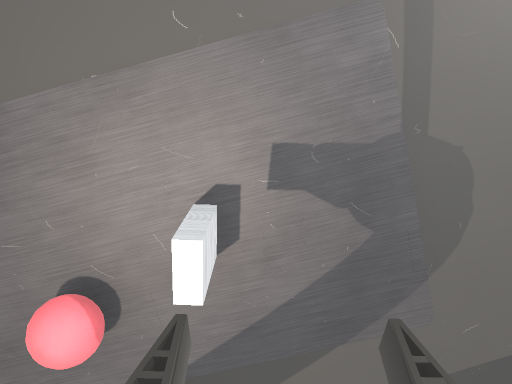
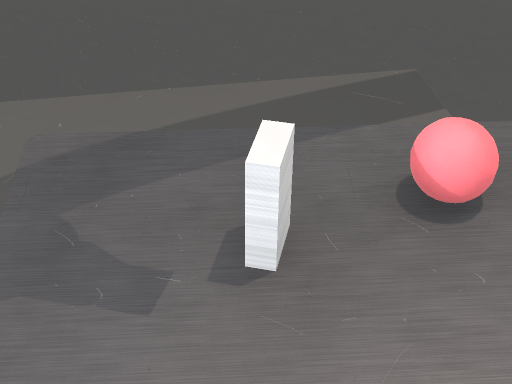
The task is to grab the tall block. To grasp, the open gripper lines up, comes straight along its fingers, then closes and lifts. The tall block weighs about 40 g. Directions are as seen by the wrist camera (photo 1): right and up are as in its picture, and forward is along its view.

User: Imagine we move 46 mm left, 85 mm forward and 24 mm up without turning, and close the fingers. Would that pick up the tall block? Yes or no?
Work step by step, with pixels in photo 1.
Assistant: Open fingertips: (134, 228) and (247, 230)
Their height above the table: 59 mm
Way in: clear.
The fingers overlap it by 12 mm from their tips.
Width at the pads: 16 mm
Once gripped, the pads press on it head-on.
Weight: about 40 g
Center of mass: (197, 248)
The pads can hold that.
Answer: Yes

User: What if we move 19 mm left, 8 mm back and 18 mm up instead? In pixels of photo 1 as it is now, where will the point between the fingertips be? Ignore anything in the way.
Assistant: (227, 283)

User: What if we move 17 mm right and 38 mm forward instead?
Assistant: (319, 298)

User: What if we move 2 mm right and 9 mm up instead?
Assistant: (291, 303)

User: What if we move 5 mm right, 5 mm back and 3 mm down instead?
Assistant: (302, 348)

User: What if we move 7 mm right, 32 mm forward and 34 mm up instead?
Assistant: (295, 218)

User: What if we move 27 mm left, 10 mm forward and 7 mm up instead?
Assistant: (208, 300)

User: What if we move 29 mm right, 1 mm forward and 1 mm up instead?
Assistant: (372, 325)
